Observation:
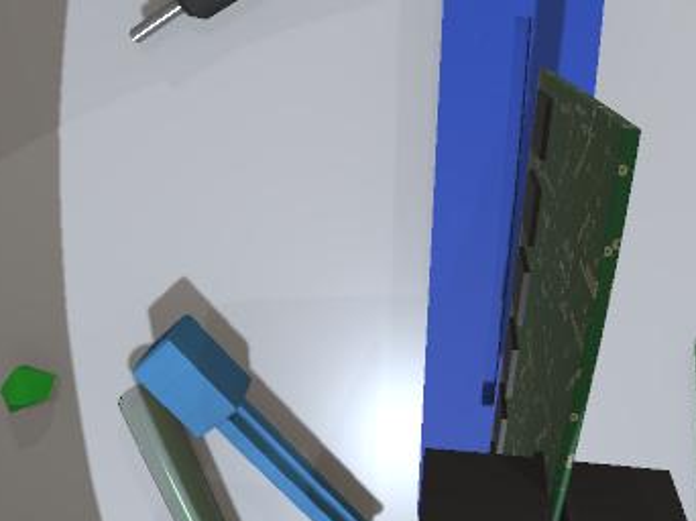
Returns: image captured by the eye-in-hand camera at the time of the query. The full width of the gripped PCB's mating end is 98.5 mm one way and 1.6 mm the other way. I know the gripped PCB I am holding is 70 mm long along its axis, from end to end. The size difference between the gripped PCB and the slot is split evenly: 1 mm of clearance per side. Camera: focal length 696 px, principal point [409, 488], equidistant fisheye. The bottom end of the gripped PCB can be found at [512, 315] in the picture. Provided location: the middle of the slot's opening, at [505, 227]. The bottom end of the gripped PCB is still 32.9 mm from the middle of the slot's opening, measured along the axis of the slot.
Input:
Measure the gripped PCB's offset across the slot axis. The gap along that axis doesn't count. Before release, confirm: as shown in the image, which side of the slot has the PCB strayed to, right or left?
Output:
Left
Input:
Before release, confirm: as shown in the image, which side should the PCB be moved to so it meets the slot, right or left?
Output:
Right
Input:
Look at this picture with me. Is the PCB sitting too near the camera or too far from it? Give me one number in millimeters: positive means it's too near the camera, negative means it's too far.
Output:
-8 mm
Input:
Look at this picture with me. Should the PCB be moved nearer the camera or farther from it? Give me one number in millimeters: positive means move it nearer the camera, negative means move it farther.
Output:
+8 mm
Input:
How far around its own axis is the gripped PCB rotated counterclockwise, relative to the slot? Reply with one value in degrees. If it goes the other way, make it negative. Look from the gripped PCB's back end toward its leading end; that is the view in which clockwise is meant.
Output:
-1
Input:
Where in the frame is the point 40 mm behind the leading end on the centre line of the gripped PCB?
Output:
[526, 424]
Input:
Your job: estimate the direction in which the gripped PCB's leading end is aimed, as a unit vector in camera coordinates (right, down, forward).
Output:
[0.07, -0.62, 0.78]
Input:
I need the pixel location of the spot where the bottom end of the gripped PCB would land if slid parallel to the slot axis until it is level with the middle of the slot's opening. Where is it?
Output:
[504, 260]
